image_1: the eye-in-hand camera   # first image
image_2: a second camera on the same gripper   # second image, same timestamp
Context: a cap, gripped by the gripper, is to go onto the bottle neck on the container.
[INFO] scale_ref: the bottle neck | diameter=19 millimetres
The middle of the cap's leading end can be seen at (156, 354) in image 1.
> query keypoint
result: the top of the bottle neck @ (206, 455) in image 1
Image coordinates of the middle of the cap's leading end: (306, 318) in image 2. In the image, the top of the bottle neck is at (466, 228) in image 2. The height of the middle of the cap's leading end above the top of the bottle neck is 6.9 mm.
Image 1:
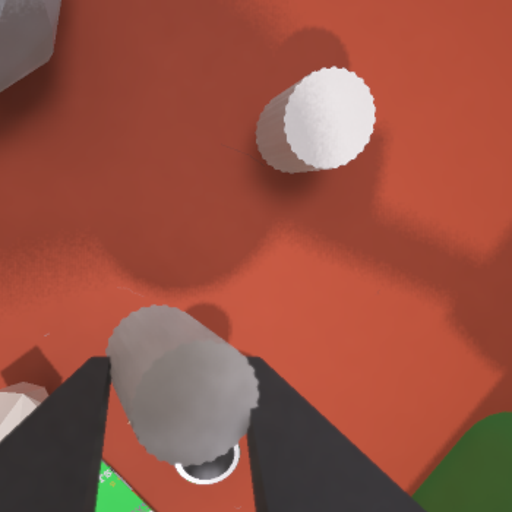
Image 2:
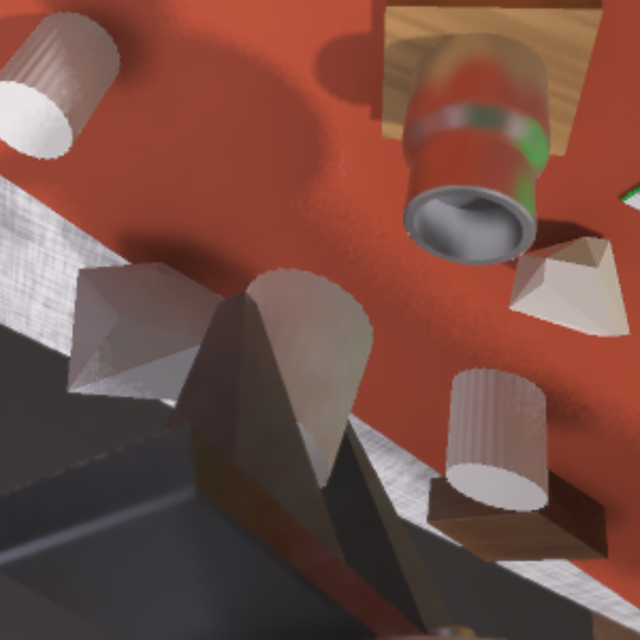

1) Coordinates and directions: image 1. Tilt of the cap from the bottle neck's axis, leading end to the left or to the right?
Left
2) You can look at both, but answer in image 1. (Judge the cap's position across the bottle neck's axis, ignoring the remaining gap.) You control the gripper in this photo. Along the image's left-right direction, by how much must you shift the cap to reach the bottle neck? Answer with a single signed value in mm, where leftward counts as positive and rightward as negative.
-7 mm
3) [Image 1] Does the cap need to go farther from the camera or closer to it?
Farther from the camera, by 35 mm.
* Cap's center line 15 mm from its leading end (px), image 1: (174, 377)
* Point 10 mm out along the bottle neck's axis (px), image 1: (212, 477)
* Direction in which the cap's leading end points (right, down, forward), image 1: [-0.29, -0.25, 0.92]
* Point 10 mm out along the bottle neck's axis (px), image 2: (462, 278)
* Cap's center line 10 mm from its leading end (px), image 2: (290, 356)
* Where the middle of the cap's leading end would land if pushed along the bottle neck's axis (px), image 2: (313, 290)
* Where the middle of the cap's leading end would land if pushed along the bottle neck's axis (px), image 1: (155, 345)
